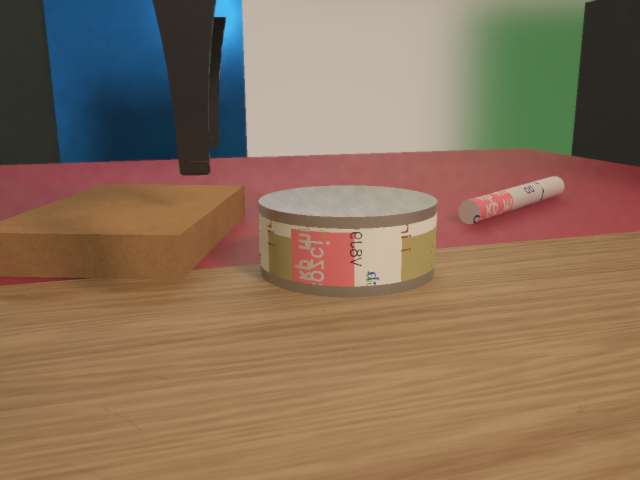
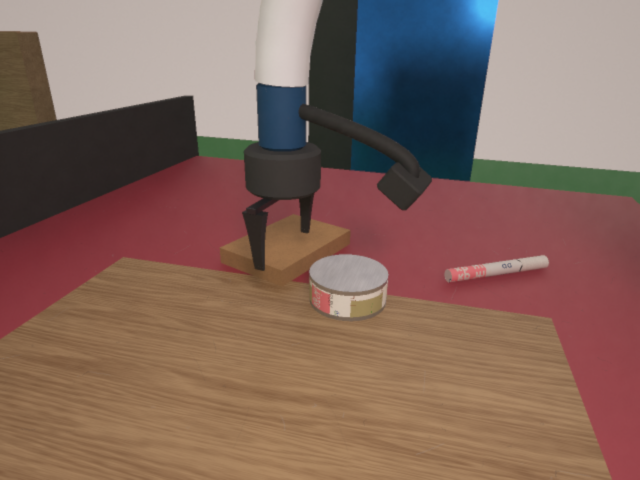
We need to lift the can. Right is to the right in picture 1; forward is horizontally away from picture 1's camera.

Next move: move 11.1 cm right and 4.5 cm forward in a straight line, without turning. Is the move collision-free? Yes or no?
Yes
